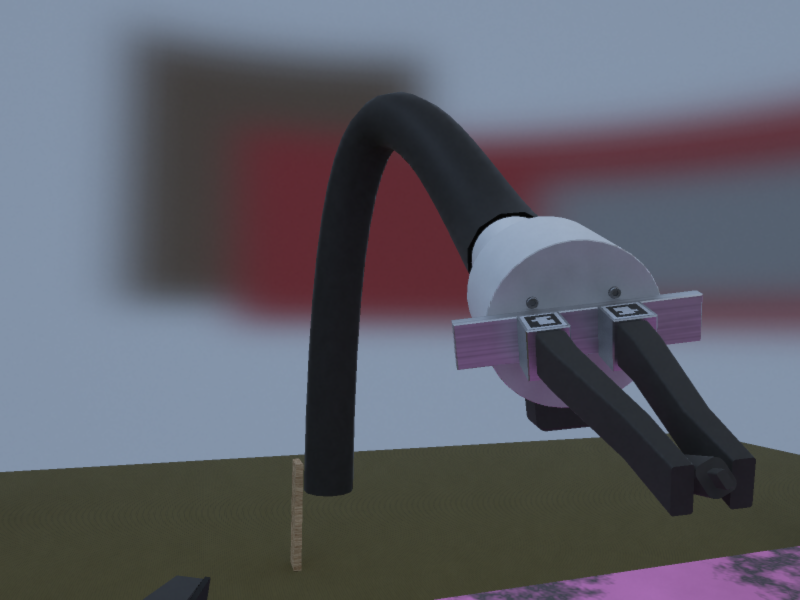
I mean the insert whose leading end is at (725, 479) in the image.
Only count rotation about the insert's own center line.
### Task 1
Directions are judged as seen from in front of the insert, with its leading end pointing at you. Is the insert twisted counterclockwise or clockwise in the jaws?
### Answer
Counterclockwise
